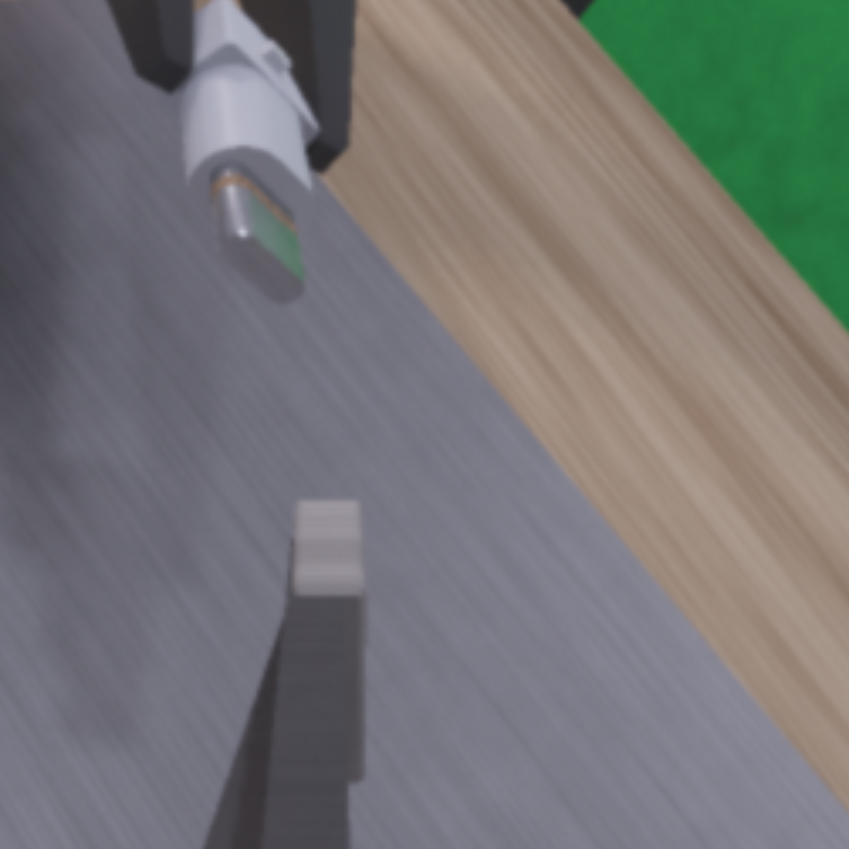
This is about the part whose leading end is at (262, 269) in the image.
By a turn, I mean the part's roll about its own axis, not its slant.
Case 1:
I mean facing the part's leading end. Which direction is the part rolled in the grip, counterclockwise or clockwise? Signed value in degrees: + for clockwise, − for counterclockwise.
+16
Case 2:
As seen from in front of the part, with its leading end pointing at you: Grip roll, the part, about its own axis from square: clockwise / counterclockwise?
Clockwise
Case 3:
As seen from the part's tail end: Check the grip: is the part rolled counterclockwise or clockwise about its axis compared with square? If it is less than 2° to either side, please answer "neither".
Counterclockwise
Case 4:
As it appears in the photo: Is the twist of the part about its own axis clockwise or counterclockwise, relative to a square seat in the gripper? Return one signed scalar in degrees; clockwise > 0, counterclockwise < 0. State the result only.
+16
